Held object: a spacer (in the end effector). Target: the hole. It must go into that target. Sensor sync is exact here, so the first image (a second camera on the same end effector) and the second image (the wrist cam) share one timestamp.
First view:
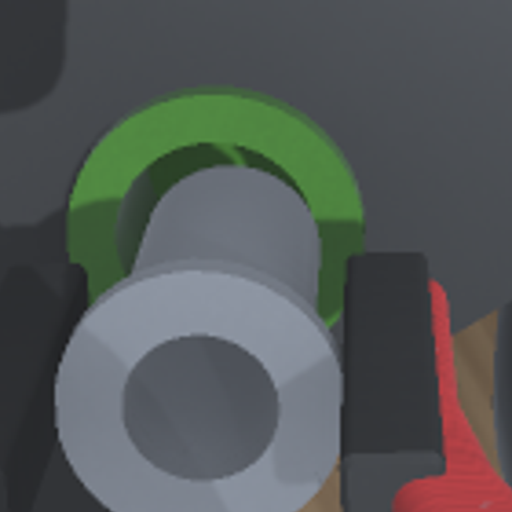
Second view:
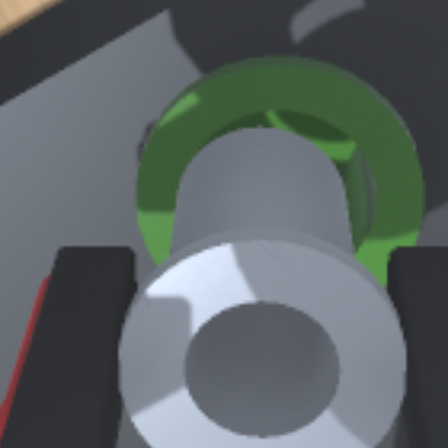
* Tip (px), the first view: (232, 248)
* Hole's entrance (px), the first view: (215, 237)
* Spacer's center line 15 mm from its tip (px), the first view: (215, 331)
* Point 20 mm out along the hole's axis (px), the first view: (189, 348)
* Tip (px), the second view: (261, 205)
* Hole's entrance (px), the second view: (279, 200)
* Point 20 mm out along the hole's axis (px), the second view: (283, 315)
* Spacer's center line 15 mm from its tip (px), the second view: (261, 290)
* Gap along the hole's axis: 1.7 mm
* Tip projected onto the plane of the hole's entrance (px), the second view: (261, 196)
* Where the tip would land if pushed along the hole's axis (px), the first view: (234, 240)

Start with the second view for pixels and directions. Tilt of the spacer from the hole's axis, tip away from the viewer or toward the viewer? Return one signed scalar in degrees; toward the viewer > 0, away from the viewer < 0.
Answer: 0.0

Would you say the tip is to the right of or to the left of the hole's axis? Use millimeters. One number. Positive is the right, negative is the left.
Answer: -1.7

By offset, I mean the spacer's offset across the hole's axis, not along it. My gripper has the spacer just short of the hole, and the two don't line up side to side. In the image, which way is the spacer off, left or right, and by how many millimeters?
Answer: Left, 1.7 mm
